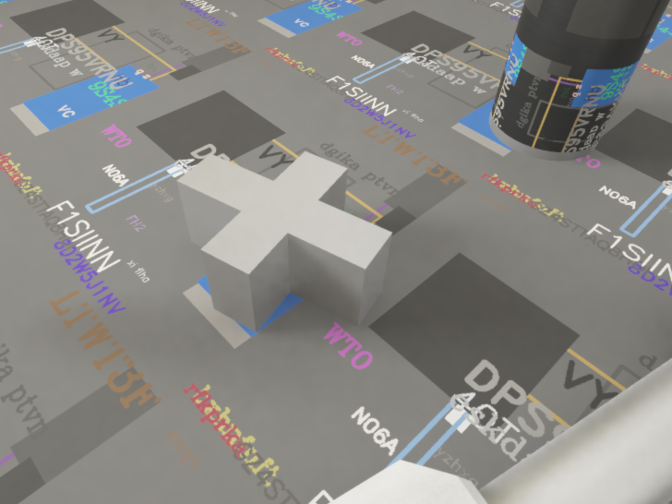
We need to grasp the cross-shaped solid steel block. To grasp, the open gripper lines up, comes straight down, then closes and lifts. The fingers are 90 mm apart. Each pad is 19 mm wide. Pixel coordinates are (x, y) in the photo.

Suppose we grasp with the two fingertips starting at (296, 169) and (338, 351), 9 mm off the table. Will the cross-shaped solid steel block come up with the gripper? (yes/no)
yes
